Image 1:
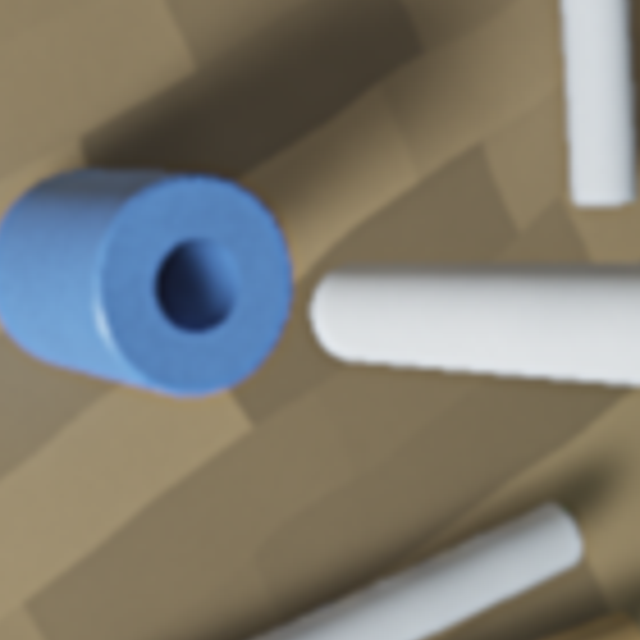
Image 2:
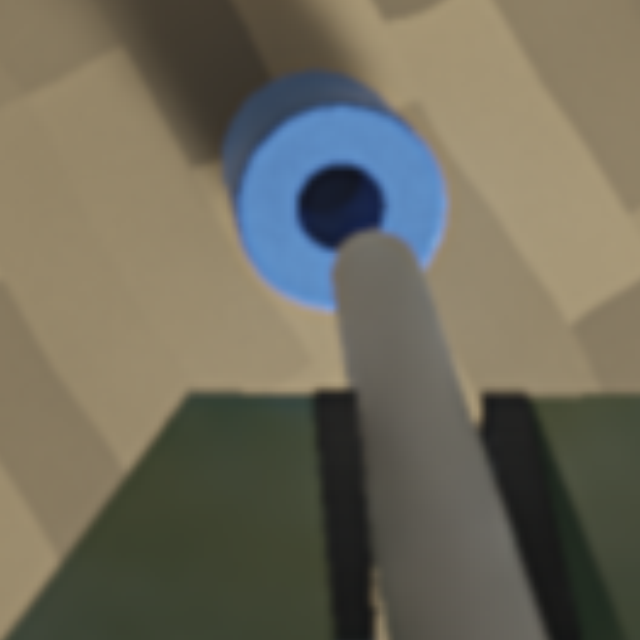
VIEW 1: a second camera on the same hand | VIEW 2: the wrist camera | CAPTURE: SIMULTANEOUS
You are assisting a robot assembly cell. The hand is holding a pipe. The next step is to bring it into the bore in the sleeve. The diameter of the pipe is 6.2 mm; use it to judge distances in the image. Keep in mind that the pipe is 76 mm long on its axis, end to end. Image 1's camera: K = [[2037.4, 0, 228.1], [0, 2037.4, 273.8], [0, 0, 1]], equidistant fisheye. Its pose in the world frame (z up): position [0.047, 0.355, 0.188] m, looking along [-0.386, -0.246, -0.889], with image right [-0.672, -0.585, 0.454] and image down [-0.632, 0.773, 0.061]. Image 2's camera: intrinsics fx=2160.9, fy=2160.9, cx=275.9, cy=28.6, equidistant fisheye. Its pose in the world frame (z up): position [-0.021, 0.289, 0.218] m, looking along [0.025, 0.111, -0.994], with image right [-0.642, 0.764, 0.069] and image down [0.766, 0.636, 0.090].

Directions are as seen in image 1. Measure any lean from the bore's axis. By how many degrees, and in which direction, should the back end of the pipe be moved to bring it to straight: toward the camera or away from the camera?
3°, away from the camera
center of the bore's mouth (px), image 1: (197, 285)
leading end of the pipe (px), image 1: (356, 310)
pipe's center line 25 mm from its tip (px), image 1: (581, 320)
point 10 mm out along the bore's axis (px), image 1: (260, 295)
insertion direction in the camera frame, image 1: [-0.45, -0.06, 0.89]
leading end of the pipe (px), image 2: (376, 275)
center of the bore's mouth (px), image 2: (340, 207)
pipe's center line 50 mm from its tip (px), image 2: (440, 540)
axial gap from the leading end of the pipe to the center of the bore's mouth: 2.39 cm
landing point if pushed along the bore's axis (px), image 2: (341, 213)
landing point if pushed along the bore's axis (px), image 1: (191, 285)
